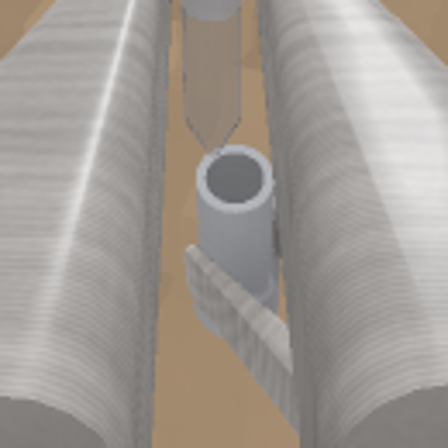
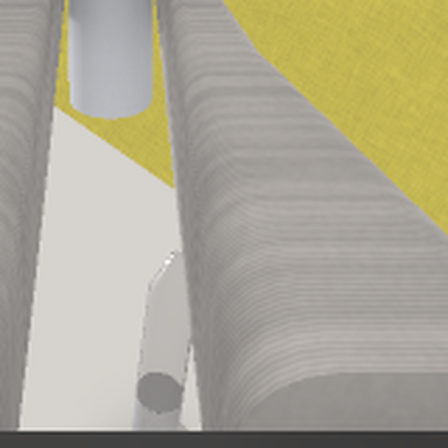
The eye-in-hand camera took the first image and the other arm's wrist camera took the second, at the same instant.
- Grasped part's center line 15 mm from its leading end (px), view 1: (212, 77)
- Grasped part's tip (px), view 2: (178, 254)
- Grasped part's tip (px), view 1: (213, 150)

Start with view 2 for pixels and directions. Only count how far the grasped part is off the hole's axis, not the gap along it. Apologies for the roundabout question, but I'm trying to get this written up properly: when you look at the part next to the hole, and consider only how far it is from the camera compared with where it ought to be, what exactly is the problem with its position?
It's too close to the camera

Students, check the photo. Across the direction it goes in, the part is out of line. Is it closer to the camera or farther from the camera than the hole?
Closer
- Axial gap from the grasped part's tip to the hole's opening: 24.9 mm
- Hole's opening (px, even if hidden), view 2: (110, 97)
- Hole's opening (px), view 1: (234, 177)

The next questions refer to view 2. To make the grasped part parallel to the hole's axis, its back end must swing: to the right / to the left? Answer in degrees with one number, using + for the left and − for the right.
-5
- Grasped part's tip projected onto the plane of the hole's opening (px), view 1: (216, 243)
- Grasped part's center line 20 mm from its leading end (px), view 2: (165, 350)
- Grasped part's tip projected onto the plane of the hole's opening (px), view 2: (180, 117)

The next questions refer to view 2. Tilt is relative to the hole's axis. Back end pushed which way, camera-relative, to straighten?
Toward the camera.

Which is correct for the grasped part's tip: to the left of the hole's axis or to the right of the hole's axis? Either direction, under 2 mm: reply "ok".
Right
